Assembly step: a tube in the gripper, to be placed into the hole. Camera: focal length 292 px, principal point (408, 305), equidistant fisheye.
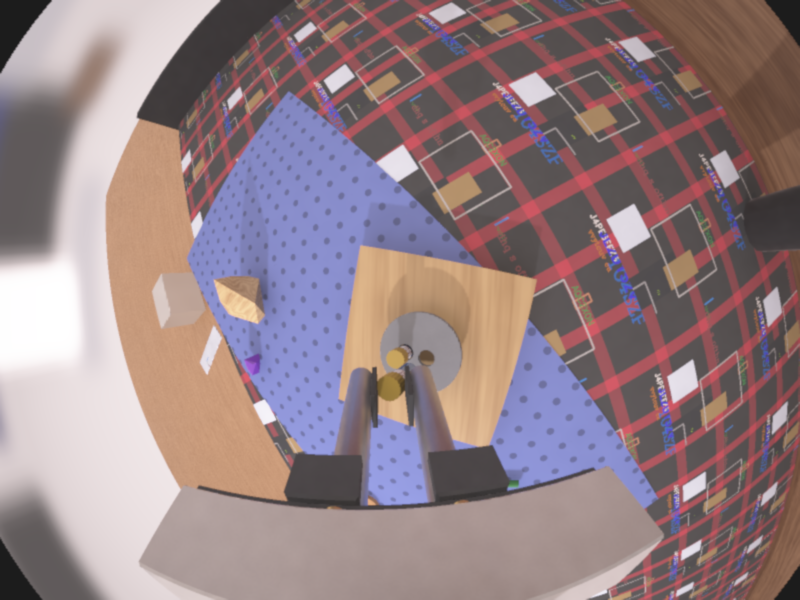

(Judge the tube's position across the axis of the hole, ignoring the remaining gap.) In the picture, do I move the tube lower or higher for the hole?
Move it lower in the picture.
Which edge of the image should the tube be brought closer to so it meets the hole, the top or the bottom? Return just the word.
bottom
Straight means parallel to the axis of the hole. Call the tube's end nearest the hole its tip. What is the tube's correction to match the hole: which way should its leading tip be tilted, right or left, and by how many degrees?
Right, 1.8 degrees
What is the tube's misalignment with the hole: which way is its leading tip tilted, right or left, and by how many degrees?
Left, 1.8 degrees
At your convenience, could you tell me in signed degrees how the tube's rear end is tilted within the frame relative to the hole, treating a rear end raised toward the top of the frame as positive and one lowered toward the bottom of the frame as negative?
+3.0°
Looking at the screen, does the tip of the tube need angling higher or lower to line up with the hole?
Higher
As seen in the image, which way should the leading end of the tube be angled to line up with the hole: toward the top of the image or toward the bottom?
top
